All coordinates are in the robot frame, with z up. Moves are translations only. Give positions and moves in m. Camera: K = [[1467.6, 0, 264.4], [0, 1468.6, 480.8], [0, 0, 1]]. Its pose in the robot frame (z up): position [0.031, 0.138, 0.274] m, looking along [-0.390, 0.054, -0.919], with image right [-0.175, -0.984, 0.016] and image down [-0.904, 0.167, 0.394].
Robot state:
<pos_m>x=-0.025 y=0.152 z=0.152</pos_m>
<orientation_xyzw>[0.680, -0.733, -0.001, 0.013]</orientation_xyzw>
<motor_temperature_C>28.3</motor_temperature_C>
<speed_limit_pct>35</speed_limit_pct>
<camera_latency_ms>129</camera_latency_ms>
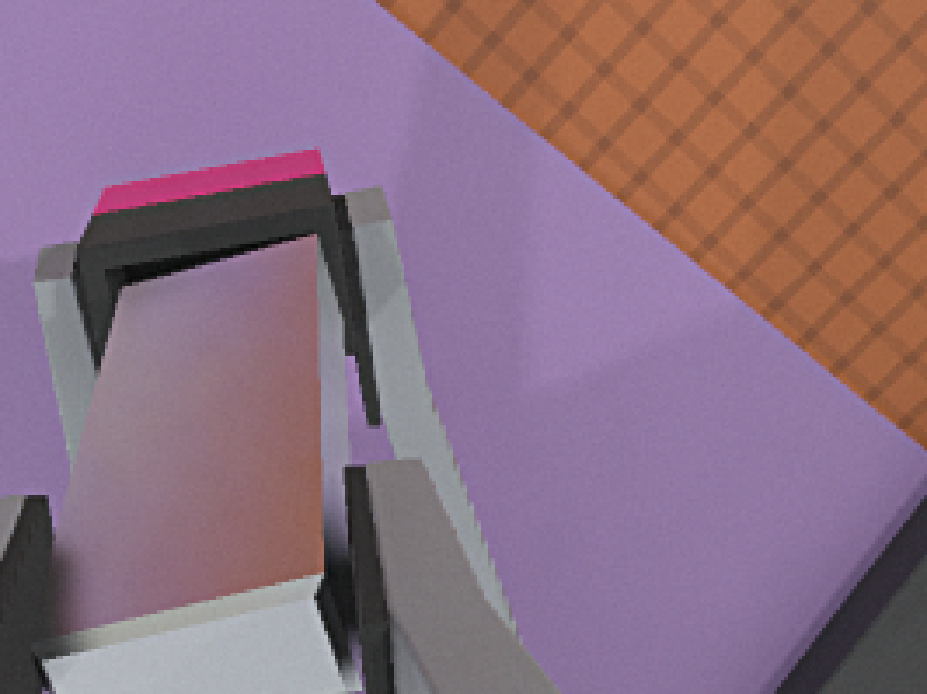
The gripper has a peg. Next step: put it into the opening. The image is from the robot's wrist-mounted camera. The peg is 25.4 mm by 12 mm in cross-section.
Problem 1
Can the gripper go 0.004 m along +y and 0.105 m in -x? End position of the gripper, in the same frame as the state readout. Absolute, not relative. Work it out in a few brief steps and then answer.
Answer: Now at x=-0.025 y=0.152 z=0.152
Move by x=-0.105 y=0.004 z=0.000
x: -0.025 - 0.105 = -0.130
y: 0.152 + 0.004 = 0.156
z: 0.152 + 0.000 = 0.152
Final answer: x=-0.130 y=0.156 z=0.152

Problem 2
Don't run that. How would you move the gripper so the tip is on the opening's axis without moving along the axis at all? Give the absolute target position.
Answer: x=-0.026 y=0.154 z=0.152
